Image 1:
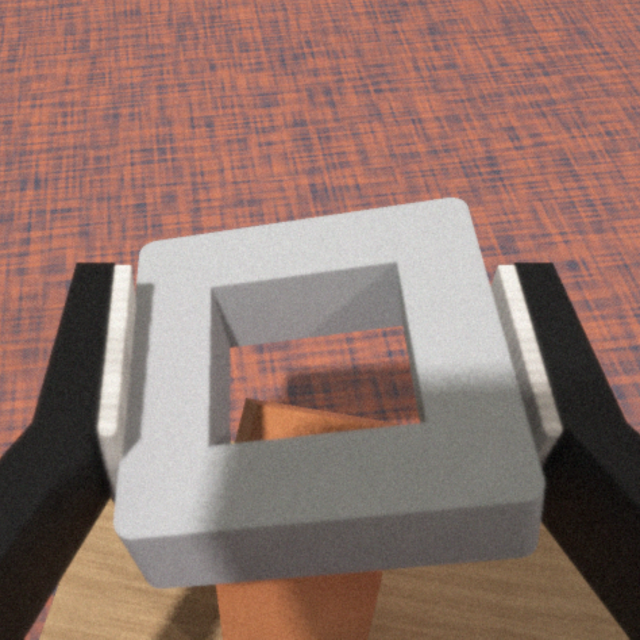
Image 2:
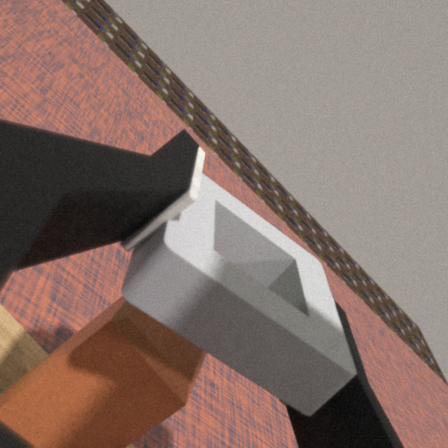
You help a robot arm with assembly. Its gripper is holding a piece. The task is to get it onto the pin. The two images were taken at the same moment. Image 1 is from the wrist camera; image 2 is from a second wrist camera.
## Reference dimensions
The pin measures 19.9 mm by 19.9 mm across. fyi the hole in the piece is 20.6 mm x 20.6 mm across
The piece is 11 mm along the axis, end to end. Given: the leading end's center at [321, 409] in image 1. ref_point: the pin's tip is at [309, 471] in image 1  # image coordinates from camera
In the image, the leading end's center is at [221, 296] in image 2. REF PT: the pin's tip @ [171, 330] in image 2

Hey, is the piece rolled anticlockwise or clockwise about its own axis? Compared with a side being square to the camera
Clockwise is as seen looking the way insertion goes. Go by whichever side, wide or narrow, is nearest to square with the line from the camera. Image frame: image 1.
Clockwise

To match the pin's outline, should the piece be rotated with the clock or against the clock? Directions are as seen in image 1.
with

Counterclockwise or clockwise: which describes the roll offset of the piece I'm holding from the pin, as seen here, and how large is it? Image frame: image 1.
Counterclockwise, 13°.

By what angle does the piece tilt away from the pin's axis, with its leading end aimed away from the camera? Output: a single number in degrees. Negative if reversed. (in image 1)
-1

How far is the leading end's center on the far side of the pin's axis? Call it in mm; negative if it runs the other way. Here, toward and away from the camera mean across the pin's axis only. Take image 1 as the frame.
1.3

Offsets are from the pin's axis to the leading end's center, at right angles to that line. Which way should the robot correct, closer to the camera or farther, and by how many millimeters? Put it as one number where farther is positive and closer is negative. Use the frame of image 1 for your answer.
-1.3 mm

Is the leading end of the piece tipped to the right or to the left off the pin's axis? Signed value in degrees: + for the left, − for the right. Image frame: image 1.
-9

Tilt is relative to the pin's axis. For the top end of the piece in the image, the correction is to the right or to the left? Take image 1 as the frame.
right

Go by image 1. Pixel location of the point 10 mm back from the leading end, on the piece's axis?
[309, 354]

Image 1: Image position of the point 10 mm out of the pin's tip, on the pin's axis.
[312, 426]

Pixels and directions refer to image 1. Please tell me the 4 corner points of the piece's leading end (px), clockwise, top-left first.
[163, 302], [465, 261], [542, 557], [144, 591]

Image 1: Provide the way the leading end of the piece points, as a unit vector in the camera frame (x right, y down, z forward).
[0.20, 0.67, 0.71]

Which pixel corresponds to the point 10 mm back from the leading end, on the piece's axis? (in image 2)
[256, 258]

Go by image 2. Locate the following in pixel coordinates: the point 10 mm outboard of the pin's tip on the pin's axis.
[210, 300]

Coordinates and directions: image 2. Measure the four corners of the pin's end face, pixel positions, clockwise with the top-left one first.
[155, 283], [207, 341], [189, 384], [129, 318]

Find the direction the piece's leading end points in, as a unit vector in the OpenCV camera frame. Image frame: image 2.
[-0.64, 0.71, 0.29]

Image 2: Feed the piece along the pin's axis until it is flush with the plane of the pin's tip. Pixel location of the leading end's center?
[176, 330]

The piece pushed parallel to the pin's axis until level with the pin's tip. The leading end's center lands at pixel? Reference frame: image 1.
[317, 462]

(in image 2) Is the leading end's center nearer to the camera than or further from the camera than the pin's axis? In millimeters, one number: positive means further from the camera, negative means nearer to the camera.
1.5

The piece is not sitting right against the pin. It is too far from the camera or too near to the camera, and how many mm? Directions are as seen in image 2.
Too far from the camera, by 1.5 mm.
